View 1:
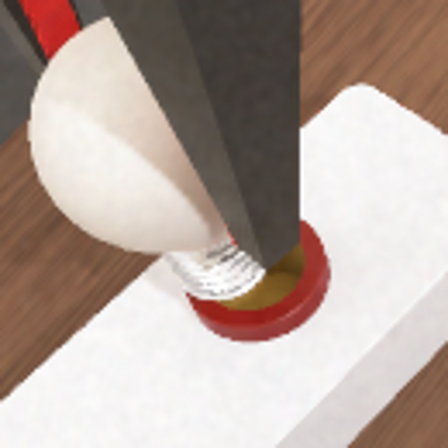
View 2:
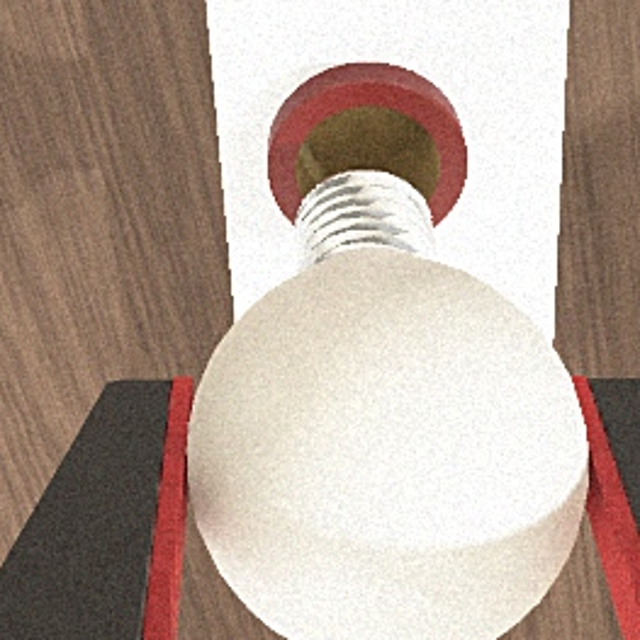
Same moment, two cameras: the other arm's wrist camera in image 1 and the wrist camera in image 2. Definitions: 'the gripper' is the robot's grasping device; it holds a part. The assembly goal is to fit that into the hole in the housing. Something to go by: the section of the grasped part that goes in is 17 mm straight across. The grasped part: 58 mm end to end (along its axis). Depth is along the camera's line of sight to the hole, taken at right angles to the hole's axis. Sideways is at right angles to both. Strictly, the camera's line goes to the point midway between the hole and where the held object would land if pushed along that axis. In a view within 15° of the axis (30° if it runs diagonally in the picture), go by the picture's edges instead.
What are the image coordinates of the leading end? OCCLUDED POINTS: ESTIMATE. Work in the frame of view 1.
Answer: [224, 261]

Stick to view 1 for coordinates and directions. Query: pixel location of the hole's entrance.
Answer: [254, 266]

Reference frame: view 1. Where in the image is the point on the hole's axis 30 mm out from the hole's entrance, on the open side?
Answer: [212, 169]

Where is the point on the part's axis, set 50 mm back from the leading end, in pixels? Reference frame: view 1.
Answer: [138, 86]

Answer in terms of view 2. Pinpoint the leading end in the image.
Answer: [362, 224]

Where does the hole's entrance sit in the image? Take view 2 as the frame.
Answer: [367, 169]

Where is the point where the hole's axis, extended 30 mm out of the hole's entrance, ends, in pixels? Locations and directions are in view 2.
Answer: [385, 315]

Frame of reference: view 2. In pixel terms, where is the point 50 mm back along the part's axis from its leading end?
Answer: [394, 543]

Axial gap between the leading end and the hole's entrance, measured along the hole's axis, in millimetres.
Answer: 6 mm

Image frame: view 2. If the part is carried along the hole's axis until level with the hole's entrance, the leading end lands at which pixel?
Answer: [359, 198]

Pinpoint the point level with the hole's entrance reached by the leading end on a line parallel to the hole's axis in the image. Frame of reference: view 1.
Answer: [232, 278]

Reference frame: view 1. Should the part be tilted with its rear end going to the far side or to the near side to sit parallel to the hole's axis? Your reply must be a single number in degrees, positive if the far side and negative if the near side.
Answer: +0.3

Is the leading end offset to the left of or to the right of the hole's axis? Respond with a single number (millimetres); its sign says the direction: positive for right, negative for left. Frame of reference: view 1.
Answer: -4

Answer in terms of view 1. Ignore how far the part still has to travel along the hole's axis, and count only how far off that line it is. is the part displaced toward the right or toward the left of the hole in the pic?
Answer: toward the left

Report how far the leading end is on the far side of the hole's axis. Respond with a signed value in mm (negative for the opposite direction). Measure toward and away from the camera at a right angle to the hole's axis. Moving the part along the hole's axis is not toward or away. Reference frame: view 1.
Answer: -1
